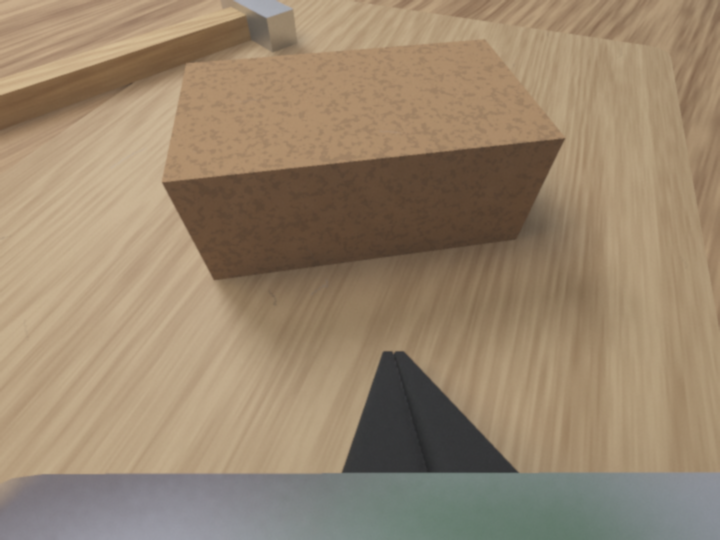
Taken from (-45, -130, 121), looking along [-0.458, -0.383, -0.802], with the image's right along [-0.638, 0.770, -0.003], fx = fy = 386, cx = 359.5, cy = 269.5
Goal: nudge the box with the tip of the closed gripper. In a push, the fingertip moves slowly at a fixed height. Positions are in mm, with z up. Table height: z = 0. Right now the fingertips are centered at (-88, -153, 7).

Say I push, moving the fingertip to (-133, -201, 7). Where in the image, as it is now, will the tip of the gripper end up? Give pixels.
(362, 216)

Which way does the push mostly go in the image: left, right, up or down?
up

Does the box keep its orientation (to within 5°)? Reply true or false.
true

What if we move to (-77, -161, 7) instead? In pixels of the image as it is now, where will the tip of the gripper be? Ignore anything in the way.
(348, 377)

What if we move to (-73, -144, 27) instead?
(387, 401)

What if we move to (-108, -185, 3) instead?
(353, 280)

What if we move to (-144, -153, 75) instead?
(553, 76)
